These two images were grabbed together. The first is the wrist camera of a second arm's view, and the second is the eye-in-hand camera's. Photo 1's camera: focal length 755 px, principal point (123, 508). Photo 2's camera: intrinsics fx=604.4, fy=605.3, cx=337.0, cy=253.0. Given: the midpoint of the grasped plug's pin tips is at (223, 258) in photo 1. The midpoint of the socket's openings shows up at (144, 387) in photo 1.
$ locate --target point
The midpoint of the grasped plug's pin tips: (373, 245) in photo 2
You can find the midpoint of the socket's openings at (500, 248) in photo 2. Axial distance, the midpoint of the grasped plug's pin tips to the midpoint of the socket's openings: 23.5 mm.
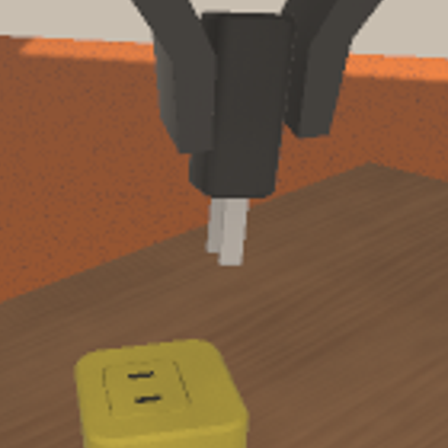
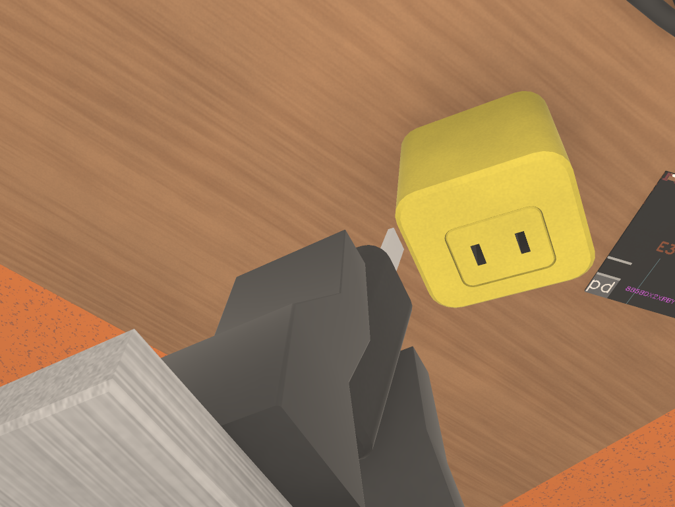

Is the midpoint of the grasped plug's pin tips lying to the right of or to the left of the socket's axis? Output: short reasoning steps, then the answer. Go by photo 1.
Tip at (223, 258), socket at (144, 387)
Gap along the axis ≈ 23.5 mm
Pushed straight in, it lands at (221, 331)
Its miss has a component of 76.9 px to the right
Scale that way ≈ 3.4 px/mm
Offset = 76.9 / 3.4 = 22.6 mm
Final answer: Right
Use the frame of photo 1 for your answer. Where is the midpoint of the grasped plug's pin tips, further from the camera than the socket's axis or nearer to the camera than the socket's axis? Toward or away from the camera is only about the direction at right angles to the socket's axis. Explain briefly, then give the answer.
Photo 1: tip at (223, 258), socket at (144, 387)
Photo 2: tip at (373, 245), socket at (500, 248)
Let g be the gap along the axis, d the offset away from photo 1's camera, and s the offset to the right in photo 1
s ≈ 22.6 mm
In photo 1 it looks 35.4 mm out along the axis: 0.85 g + 0.53 d - 0.03 s = 35.4
In photo 2 it looks -29.7 mm across the axis (right is positive): -1.0 d + 0.04 s = -29.7
Solving: g = 23.4 mm, d = 30.6 mm
Final answer: Further
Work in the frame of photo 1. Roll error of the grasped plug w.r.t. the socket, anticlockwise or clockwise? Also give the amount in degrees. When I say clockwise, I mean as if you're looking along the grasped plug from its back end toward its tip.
2° anticlockwise
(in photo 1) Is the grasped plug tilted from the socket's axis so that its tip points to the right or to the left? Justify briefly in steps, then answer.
Tip at (223, 258)
50 mm back along its center line: (243, 56)
If it were straight, that would be at (228, 60)
The difference has a component of 16.3 px to the right
At about 4.07 px/mm, that's 16.3 / 4.07 = 4.0 mm
Its back end leans asin(4.0 / 50) = 5° that way, so its tip points to the left
Final answer: Left
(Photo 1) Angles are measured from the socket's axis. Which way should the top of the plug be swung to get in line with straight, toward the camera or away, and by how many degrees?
Toward the camera, 8°
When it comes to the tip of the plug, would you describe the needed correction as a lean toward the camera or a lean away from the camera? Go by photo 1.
Away
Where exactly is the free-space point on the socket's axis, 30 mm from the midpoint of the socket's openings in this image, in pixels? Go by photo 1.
(139, 286)
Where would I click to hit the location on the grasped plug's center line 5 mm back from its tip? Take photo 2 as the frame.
(368, 255)
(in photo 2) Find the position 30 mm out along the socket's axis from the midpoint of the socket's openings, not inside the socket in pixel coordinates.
(511, 319)
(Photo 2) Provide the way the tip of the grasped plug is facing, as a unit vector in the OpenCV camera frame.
[0.27, -0.53, 0.81]
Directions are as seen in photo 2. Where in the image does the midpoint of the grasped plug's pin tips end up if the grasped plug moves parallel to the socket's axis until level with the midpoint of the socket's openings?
(379, 196)
